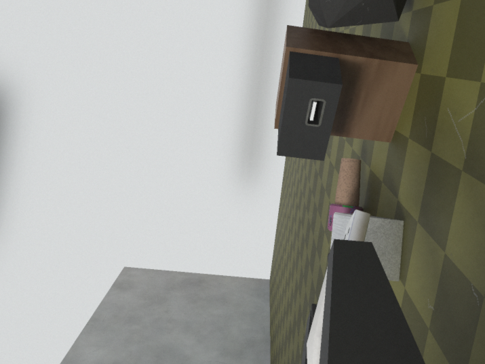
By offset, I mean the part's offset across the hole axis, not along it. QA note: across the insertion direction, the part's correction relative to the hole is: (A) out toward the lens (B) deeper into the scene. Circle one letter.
B

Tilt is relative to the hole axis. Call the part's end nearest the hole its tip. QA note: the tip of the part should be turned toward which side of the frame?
Left

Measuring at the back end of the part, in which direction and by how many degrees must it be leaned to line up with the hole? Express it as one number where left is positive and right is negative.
-19°

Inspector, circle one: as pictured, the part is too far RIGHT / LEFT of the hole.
Right

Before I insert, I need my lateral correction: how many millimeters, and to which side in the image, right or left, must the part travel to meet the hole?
11.9 mm, left

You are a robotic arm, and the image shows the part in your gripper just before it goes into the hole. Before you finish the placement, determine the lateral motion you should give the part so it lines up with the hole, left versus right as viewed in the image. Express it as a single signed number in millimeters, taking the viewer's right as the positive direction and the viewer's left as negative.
-11.9 mm

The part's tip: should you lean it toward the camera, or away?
away
